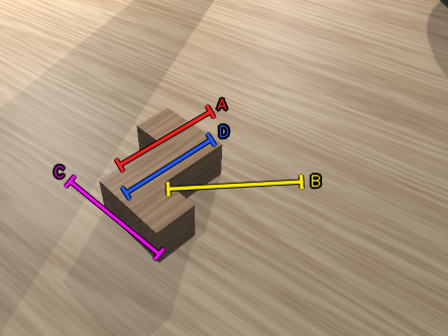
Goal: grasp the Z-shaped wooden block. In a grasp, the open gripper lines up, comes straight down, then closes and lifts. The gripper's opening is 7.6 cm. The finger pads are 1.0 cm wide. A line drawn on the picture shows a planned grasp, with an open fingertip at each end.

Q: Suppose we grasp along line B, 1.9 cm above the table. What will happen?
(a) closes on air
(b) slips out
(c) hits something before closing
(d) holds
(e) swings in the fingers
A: c
